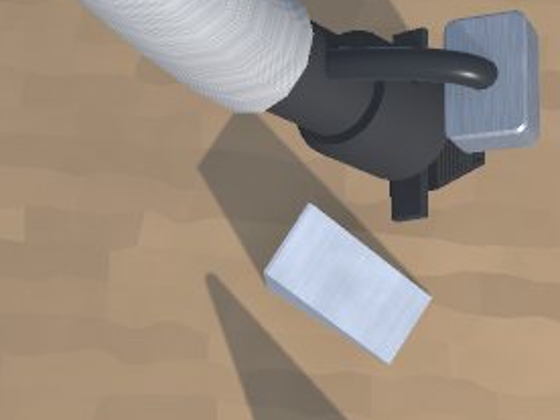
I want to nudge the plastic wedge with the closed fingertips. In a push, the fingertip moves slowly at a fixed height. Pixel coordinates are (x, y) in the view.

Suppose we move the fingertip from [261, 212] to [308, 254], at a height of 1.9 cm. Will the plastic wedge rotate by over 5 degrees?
No
